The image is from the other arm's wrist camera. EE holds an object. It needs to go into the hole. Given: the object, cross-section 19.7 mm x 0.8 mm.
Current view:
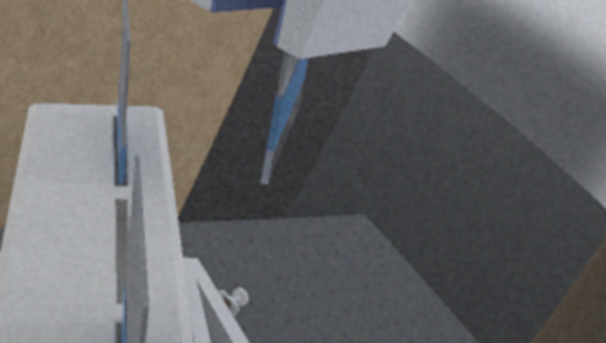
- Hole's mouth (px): (122, 244)
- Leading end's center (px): (282, 140)
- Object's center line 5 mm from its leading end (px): (289, 101)
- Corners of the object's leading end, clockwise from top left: (293, 104), (299, 105), (267, 184), (260, 182)
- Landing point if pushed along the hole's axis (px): (261, 247)
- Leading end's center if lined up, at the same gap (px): (129, 134)
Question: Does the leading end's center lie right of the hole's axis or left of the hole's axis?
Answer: Right
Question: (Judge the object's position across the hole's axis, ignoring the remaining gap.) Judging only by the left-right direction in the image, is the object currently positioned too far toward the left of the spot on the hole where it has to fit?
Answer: No
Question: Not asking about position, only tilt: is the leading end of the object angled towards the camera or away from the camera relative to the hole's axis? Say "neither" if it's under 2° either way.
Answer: neither
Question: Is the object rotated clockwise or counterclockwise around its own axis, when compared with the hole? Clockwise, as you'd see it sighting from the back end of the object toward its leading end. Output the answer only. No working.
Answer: Clockwise
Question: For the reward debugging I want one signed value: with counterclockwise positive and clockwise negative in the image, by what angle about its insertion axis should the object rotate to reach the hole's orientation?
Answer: 23.4°
